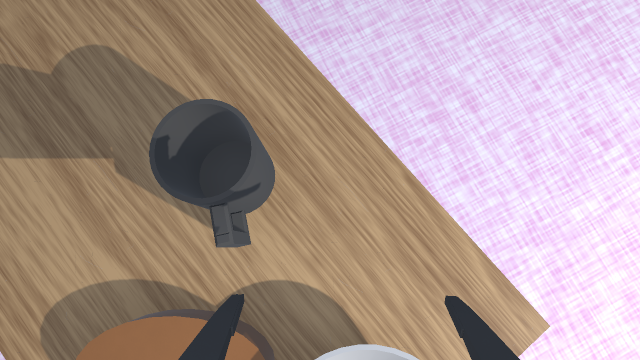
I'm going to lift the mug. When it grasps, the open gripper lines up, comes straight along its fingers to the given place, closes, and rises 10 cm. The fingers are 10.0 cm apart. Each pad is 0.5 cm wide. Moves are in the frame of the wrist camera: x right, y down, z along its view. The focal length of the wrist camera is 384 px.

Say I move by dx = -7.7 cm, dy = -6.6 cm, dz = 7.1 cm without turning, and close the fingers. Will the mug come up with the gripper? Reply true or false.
true

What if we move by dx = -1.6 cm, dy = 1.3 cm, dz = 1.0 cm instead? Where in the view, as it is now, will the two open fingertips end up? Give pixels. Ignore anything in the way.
(218, 315) and (408, 317)

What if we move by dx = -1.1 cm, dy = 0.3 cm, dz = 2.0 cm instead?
(231, 291) and (413, 293)

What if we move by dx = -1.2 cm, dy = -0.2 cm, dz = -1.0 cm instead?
(213, 299) and (425, 301)

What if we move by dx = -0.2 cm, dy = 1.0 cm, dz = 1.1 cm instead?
(245, 309) and (434, 311)
